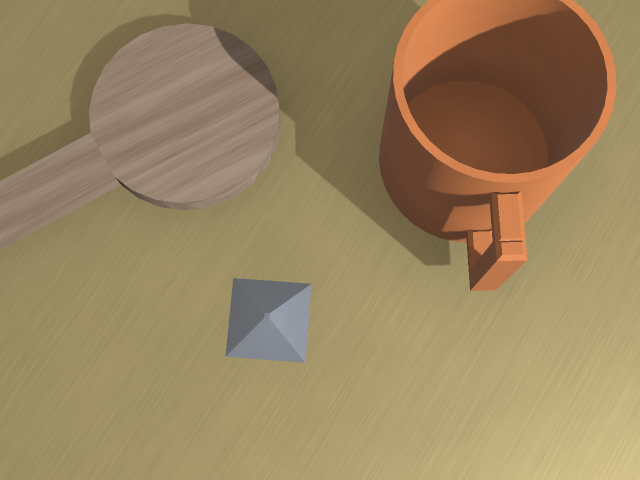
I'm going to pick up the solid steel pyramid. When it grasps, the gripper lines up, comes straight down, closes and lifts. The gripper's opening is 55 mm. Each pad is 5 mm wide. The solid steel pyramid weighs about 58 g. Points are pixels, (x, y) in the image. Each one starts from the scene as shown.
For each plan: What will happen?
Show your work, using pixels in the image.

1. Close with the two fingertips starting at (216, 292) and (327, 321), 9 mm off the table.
Way in: clear.
The fingers overlap it by 4 mm from their tips.
They meet a corner or a slope.
That's too steep for friction to hold.
Answer: It slips out of the fingers as they lift.

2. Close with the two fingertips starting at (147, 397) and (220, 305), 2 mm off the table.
Way in: clear.
Between the pads: nothing. They close 7 mm to the side of it.
Answer: The fingers miss it, and close on air.
